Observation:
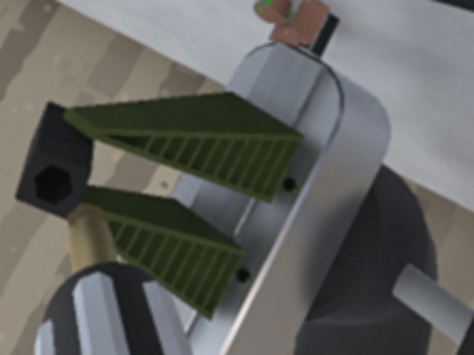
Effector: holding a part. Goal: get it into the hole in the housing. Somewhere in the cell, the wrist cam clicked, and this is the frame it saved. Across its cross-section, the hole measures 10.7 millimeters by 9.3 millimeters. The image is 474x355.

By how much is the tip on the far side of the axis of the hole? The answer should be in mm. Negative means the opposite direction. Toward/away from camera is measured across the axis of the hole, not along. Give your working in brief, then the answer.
Tip at [86, 221], hole at [53, 184]
Gap along the axis ≈ 11.8 mm
Pushed straight in, it lands at [88, 201]
Its miss has a component of 11.6 px farther from the camera
Scale that way ≈ 3.92 px/mm
Offset = 11.6 / 3.92 = 3.0 mm
=> 3.0
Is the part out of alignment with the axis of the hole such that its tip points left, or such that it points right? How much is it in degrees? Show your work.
Tip at [86, 221]
50 mm back along its center line: [106, 319]
If it were straight, that would be at [75, 332]
The difference has a component of 29.2 px right
At about 5.25 px/mm, that's 29.2 / 5.25 = 5.6 mm
Its rear end leans asin(5.6 / 50) = 6° that way, so its tip points left
=> 6° left
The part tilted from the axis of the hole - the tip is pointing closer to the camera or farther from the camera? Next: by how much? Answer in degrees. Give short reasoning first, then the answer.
Tip at [86, 221]
50 mm back along its center line: [106, 319]
If it were straight, that would be at [75, 332]
The difference has a component of 17.1 px closer to the camera
At about 5.24 px/mm, that's 17.1 / 5.24 = 3.3 mm
Its rear end leans asin(3.3 / 50) = 4° that way, so its tip points farther from the camera
=> 4° farther
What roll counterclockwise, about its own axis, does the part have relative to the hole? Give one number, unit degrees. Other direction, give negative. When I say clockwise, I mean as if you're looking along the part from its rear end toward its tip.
3
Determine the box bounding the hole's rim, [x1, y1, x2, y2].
[34, 165, 72, 204]
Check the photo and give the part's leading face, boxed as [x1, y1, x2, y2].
[70, 204, 102, 238]
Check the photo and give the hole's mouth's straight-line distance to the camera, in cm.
26.2 cm
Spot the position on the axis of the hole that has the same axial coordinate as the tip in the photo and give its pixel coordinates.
[49, 203]
